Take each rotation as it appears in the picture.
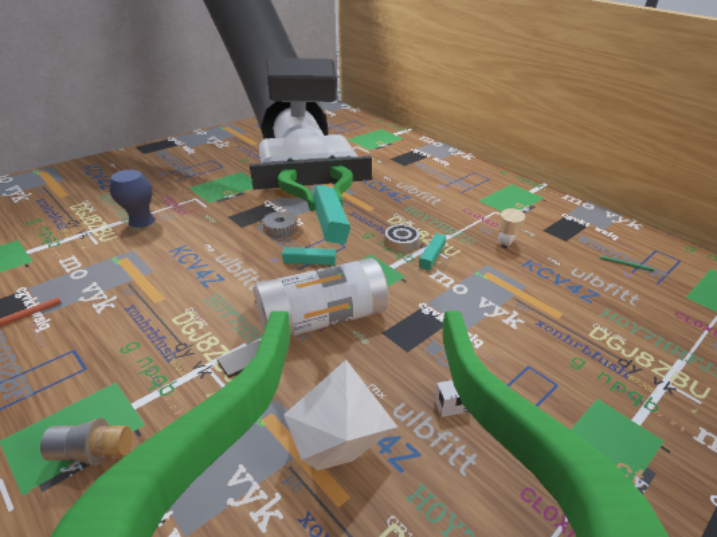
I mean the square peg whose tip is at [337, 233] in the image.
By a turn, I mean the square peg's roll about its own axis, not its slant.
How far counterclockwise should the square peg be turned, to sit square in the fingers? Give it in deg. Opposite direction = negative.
17
